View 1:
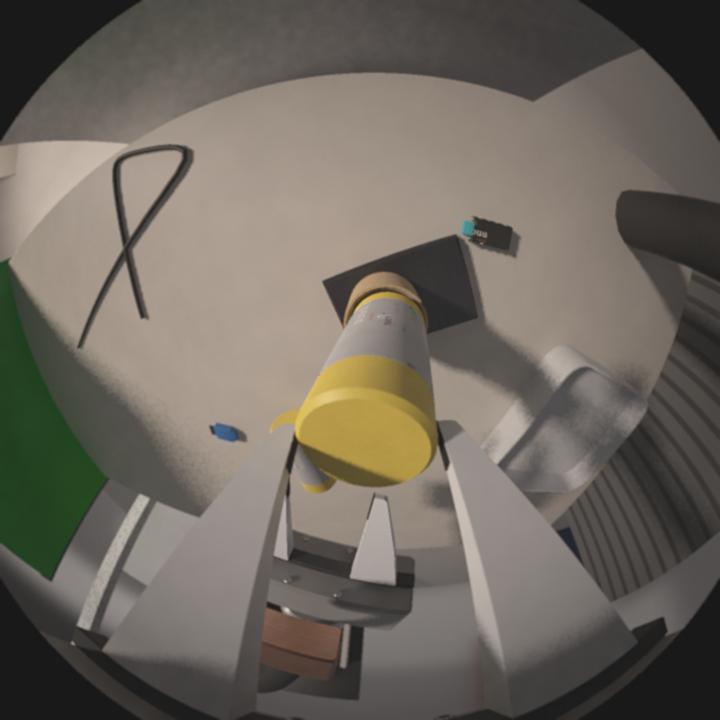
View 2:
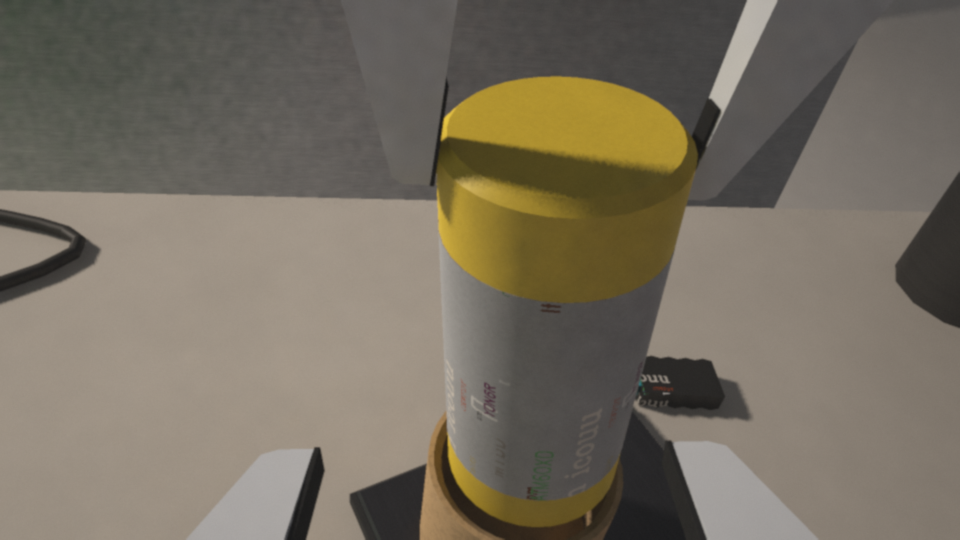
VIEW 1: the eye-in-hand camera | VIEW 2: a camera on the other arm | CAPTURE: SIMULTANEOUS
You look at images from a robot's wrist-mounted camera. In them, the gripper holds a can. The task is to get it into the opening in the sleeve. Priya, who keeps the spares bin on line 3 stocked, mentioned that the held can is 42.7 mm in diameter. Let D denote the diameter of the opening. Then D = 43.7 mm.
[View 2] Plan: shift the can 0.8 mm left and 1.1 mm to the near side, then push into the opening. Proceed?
No. Tilt the can's tail end 6° right and 3° to the far side, pivoting on its leading end. Then make that move, and slide it straight in.
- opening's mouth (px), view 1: [386, 326]
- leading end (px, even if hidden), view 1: [388, 326]
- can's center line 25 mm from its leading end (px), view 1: [384, 345]
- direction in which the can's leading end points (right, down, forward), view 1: [0.17, -0.49, 0.85]
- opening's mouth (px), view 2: [526, 459]
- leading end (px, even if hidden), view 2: [531, 452]
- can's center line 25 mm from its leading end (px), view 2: [537, 391]
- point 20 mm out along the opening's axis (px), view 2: [539, 412]
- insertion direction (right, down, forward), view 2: [-0.11, 0.74, 0.66]
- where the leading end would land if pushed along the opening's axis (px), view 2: [530, 457]
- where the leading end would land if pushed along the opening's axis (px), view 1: [388, 325]
